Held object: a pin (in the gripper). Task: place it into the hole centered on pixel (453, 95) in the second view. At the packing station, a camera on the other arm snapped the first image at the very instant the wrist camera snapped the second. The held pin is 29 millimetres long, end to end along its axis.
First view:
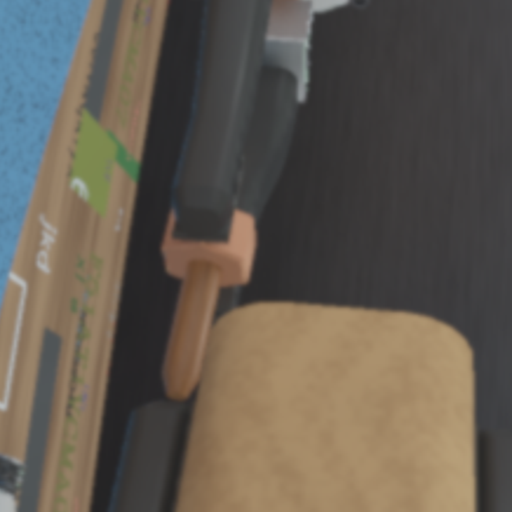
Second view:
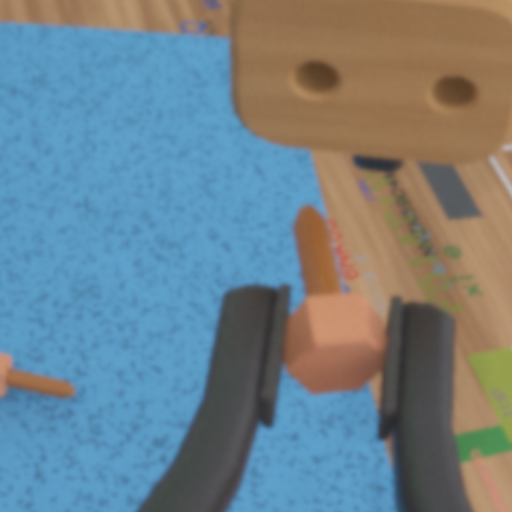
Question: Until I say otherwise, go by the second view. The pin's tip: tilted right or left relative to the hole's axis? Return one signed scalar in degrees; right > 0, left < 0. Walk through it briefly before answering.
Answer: Tip at (307, 211)
20 mm back along its center line: (329, 317)
If it were straight, that would be at (290, 322)
The difference has a component of 38.1 px right
At about 7.36 px/mm, that's 38.1 / 7.36 = 5.2 mm
Its back end leans asin(5.2 / 20) = 15° that way, so its tip points left
=> -15

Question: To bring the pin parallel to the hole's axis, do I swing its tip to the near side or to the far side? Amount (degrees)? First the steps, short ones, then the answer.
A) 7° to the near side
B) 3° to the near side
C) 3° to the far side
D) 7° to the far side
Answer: If it were straight, the pin would be seen about 50° from end-on
It's seen about 47° from end-on
Its back end leans 50 - 47 = 3° to the near side, so its tip points to the far side
=> B

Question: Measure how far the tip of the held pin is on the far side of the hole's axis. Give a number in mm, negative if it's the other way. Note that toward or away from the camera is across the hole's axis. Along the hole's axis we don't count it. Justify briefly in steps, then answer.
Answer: The second view: tip at (307, 211), hole at (453, 95)
The first view: tip at (176, 396), hole at (332, 353)
Let g be the gap along the axis, d the offset away from the second view's camera, and s the offset to the right in the second view
s ≈ -19.4 mm
In the second view it looks 17.1 mm out along the axis: 0.67 g + 0.74 d + 0.08 s = 17.1
In the first view it looks -21.1 mm across the axis (right is positive): -1.0 d + 0.02 s = -21.1
Solving: g = 5.0 mm, d = 20.7 mm
=> 20.7

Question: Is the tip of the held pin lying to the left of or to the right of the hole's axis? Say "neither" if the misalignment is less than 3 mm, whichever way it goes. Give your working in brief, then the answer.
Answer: Tip at (307, 211), hole at (453, 95)
Gap along the axis ≈ 5.2 mm
Pushed straight in, it lands at (310, 185)
Its miss has a component of 134.6 px left
Scale that way ≈ 6.93 px/mm
Offset = 134.6 / 6.93 = 19.4 mm
=> Left
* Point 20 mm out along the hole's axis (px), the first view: (343, 237)
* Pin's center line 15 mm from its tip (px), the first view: (197, 301)
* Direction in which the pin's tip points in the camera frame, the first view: [-0.16, 0.88, -0.44]
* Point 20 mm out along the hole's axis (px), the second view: (452, 206)
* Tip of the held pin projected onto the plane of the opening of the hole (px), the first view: (170, 426)

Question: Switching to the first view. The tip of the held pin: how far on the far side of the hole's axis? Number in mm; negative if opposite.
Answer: 20.9

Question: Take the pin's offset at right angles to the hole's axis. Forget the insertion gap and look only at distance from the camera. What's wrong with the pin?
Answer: Too far from the camera.
